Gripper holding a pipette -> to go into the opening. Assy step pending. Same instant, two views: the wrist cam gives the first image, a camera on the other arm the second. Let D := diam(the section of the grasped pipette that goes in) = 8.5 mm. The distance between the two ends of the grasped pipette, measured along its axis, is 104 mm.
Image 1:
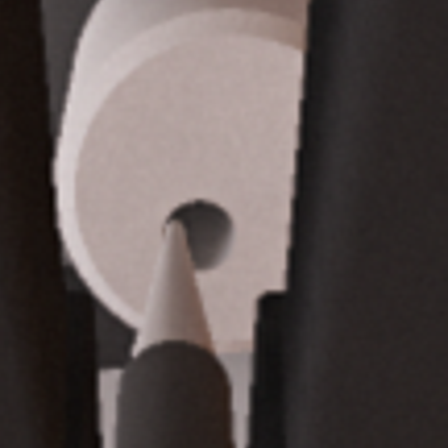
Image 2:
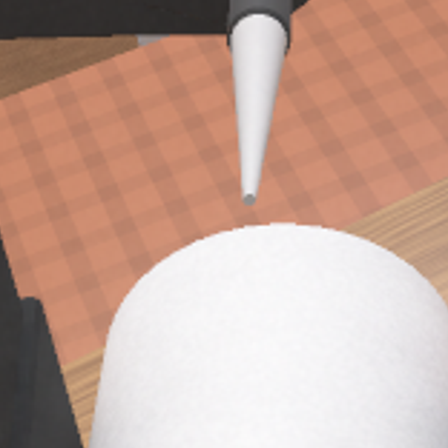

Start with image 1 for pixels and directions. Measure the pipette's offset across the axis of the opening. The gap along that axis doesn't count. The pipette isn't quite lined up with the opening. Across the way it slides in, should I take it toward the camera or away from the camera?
away
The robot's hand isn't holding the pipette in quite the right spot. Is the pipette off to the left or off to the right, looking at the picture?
It's off to the left.
